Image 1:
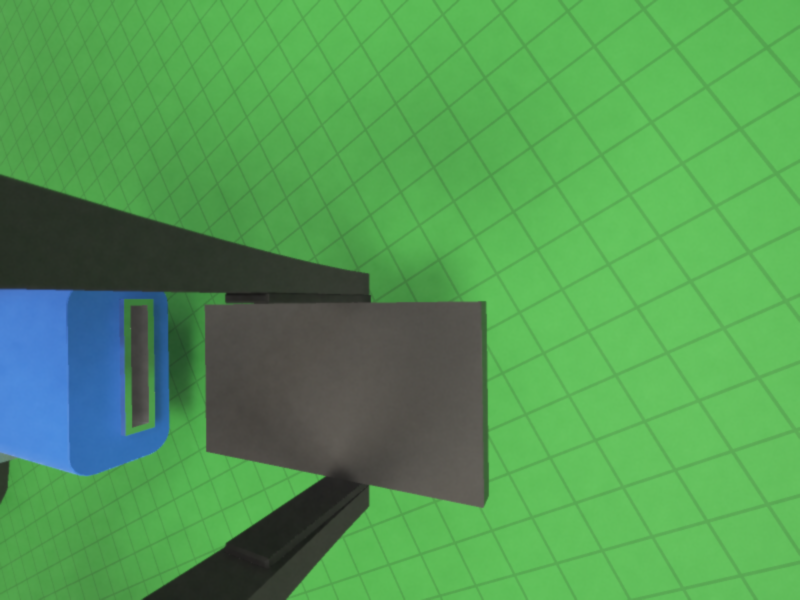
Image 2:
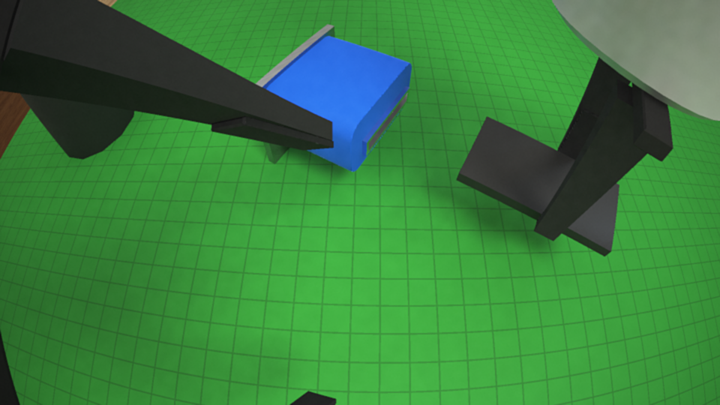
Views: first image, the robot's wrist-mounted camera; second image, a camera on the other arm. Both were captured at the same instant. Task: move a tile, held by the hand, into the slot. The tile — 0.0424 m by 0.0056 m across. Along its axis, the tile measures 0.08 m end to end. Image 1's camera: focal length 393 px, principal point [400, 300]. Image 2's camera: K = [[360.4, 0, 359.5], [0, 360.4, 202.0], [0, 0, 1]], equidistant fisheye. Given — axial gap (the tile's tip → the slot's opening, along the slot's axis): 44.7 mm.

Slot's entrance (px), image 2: [389, 119]
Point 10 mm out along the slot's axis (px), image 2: [406, 127]
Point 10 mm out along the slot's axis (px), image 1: [158, 366]
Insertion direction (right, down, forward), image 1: [-0.91, 0.01, 0.41]
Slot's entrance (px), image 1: [140, 365]
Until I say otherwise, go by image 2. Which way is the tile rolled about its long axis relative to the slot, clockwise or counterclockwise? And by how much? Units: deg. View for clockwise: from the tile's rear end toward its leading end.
Clockwise, 0.3 deg
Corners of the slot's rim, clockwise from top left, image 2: [407, 92], [406, 100], [368, 150], [369, 142]
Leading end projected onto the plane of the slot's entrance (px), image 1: [118, 367]
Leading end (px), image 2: [472, 145]
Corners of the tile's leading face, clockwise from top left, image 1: [204, 304], [220, 304], [221, 445], [205, 451]
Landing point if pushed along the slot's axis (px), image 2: [390, 109]
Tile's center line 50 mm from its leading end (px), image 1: [360, 390]
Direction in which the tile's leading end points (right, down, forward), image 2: [-0.86, -0.44, 0.25]
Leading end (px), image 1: [213, 376]
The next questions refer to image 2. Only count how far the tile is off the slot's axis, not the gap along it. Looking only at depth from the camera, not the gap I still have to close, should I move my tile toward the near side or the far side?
Toward the far side.
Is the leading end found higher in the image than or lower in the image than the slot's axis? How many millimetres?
Higher, 5.1 mm
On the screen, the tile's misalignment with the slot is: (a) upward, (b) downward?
(a) upward
